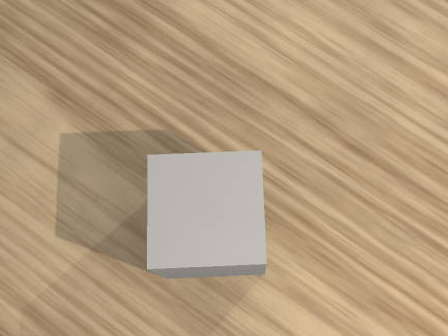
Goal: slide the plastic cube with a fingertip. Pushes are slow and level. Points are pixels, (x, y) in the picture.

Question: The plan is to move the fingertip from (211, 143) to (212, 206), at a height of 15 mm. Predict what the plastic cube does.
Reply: It slides along with almost no turn.
